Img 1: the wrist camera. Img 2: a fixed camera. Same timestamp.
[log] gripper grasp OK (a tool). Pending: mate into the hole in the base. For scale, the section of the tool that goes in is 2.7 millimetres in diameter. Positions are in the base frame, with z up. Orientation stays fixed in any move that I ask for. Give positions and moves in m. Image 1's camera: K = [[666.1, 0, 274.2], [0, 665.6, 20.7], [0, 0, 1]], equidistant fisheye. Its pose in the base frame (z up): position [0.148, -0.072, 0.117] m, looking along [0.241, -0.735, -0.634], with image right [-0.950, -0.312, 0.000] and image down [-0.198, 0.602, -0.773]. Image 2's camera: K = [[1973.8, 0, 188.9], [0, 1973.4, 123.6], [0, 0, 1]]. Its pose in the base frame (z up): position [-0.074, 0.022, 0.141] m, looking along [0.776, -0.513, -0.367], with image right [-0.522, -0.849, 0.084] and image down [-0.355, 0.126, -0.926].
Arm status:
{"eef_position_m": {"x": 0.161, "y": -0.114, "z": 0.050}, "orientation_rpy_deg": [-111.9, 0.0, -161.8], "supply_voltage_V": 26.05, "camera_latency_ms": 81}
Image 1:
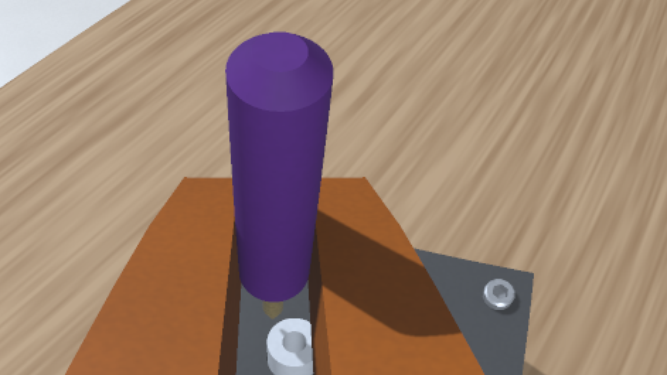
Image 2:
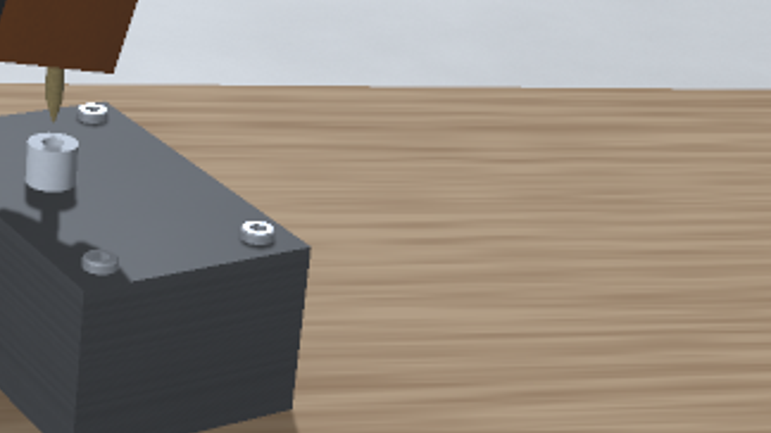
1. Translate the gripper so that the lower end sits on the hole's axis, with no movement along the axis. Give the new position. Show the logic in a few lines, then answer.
Now at {"x": 0.161, "y": -0.114, "z": 0.050}
Move by {"x": -0.004, "y": 0.002, "z": 0.000}
x: 0.161 - 0.004 = 0.157
y: -0.114 + 0.002 = -0.112
z: 0.050 + 0.000 = 0.050
So: {"x": 0.157, "y": -0.112, "z": 0.050}
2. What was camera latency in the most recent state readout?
81 ms
